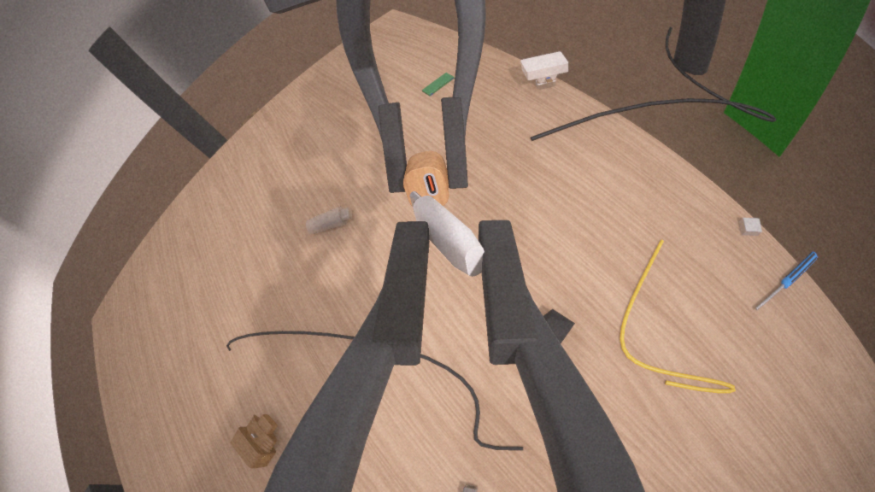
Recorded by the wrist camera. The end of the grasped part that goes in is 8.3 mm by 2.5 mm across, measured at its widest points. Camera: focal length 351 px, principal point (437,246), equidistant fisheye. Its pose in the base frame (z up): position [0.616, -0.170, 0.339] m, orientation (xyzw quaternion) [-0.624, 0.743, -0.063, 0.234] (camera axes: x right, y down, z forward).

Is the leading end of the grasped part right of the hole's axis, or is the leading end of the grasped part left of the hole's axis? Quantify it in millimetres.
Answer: left, 4.5 mm

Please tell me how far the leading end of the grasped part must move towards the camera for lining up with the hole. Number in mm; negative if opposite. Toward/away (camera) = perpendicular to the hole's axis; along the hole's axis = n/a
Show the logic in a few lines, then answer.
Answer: Leading end at (415,203), hole at (431,184)
Gap along the axis ≈ 33.2 mm
Pushed straight in, it lands at (422,157)
Its miss has a component of 25.9 px closer to the camera
Scale that way ≈ 2.31 px/mm
Offset = 25.9 / 2.31 = 11.2 mm
So: -11.2

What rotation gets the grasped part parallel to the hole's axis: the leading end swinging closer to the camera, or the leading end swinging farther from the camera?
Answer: closer

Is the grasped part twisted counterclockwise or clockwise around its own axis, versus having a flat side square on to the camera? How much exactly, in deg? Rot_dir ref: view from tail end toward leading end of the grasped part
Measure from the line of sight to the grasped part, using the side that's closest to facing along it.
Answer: clockwise, 27°

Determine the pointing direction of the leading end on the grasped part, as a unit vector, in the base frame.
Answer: [0.80, 0.47, -0.38]

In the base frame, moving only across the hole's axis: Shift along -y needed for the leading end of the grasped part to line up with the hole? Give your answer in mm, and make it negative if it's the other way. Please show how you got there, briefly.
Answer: Move right ≈ 4.5 mm, along [-0.18, -0.92, -0.35]
Move farther from the camera ≈ 11.2 mm, along [-0.42, 0.40, -0.82]
y: 4.5 × -0.92 + 11.2 × 0.4 = 0.3 mm
So: -0.3

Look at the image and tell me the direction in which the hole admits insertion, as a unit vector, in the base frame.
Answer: [0.89, 0.00, -0.46]

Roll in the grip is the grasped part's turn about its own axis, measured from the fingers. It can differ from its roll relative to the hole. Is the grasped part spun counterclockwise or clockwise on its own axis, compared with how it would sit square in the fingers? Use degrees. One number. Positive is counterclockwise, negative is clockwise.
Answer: 10
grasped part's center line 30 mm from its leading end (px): (466,252)
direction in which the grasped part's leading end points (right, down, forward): [-0.44, -0.47, 0.77]
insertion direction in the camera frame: [0.02, -0.62, 0.78]
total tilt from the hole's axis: 28°
